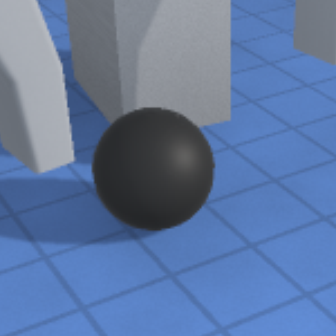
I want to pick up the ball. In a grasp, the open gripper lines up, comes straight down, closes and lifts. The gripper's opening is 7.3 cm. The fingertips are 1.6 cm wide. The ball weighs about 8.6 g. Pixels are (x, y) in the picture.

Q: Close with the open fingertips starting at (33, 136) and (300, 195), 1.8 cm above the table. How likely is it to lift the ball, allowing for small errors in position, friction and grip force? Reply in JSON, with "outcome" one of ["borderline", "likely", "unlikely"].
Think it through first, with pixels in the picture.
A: Way in: clear.
The fingers overlap it by 1.2 cm from their tips.
Width at the pads: 2.9 cm
Once gripped, the pads press on it about 10° from head-on.
Weight: about 8.6 g
Center of mass: (153, 169), 0.1 cm horizontally from the middle of where it's gripped
The pads can hold that.
Answer: {"outcome": "likely"}
